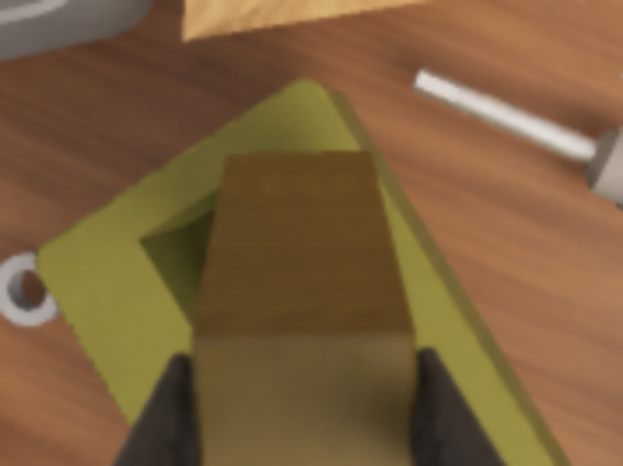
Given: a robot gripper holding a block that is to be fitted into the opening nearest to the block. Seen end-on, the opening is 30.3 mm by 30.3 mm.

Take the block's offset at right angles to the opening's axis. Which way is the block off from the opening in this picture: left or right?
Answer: right
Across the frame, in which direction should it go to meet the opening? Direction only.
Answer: left
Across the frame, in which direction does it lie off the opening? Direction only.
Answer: right
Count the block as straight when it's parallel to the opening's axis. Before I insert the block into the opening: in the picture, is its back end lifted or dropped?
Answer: Dropped
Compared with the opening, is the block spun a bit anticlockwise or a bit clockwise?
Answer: clockwise
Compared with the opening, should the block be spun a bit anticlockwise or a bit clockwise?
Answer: anticlockwise
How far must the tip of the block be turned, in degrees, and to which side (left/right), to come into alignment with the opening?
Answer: 9 degrees, right
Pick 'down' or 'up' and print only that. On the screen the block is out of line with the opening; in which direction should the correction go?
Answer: down
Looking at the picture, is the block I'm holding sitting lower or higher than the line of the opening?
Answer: higher
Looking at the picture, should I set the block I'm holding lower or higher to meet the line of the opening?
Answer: lower
